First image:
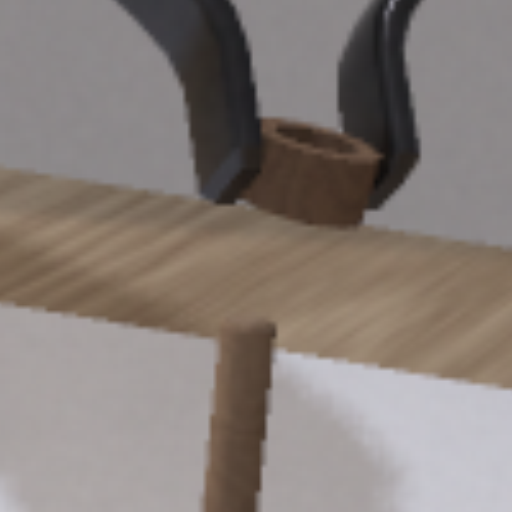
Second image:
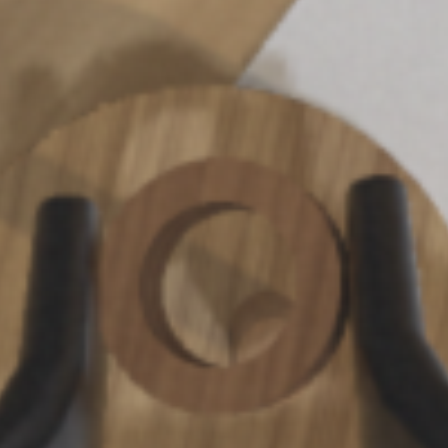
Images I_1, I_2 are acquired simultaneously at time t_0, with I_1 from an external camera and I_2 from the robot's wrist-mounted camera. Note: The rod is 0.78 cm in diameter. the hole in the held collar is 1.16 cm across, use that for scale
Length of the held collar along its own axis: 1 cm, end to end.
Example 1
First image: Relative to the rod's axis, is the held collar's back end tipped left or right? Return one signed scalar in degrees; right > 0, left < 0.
9
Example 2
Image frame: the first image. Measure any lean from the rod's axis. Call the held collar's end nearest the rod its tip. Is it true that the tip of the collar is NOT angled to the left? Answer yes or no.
no
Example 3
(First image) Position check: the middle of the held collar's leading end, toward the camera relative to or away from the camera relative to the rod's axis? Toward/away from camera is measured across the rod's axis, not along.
Toward
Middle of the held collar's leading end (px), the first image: (297, 207)
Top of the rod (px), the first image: (248, 320)
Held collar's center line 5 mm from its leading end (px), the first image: (307, 172)
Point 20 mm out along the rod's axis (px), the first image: (262, 178)
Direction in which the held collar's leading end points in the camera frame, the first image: [-0.24, 0.92, 0.30]
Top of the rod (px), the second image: (274, 357)
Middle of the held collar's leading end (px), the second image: (237, 288)
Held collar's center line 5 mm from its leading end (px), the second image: (227, 286)
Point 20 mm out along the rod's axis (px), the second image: (278, 375)
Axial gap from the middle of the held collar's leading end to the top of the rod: 17.4 mm
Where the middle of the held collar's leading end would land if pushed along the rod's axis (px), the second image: (237, 281)
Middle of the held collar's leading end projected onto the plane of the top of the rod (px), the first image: (284, 331)
